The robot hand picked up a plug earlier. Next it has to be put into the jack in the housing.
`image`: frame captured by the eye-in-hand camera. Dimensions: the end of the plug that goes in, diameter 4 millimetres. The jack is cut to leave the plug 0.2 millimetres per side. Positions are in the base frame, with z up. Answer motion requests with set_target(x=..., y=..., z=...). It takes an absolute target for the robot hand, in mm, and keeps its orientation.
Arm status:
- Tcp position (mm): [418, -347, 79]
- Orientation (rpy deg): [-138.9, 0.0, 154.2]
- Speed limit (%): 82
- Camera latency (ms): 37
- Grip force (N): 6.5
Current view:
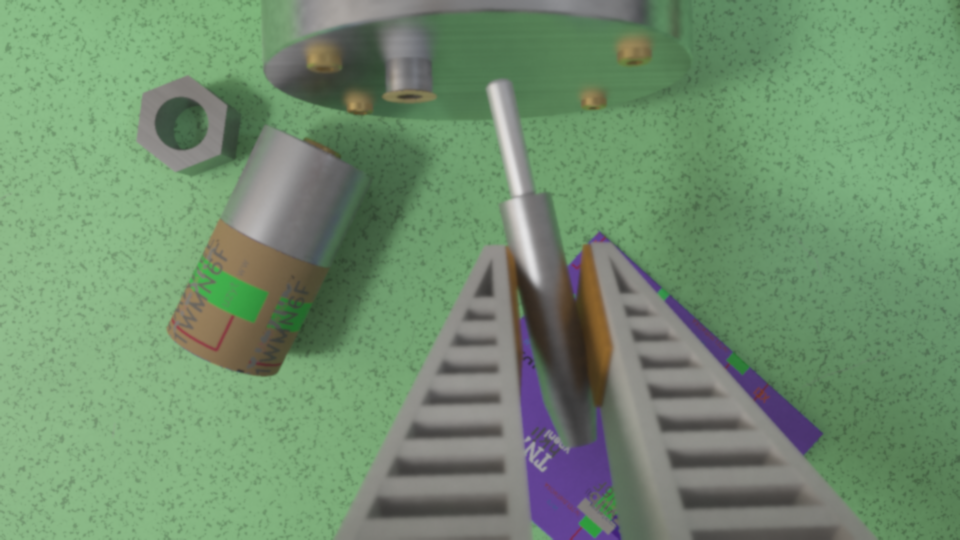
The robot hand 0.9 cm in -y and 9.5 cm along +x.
set_target(x=513, y=-356, z=79)
